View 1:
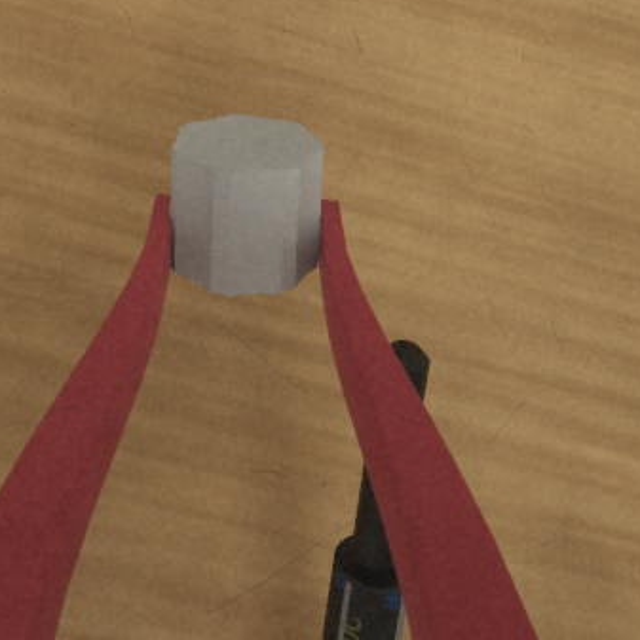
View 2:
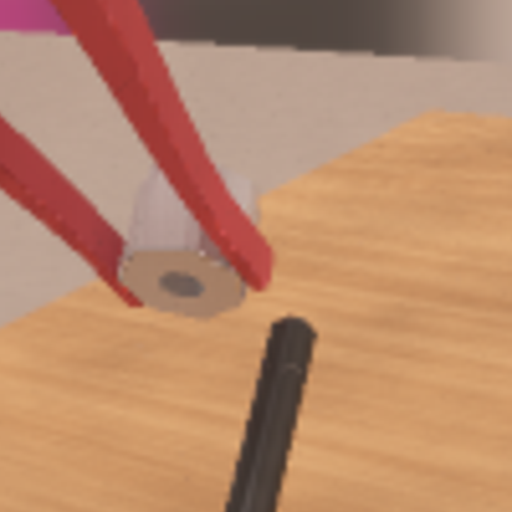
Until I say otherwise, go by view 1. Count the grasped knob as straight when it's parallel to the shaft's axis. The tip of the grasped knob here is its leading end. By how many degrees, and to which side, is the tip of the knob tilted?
5° to the right
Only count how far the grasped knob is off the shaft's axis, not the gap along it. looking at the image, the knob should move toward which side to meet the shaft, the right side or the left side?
the right side
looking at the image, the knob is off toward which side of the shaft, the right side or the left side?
the left side
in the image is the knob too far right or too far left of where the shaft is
too far left
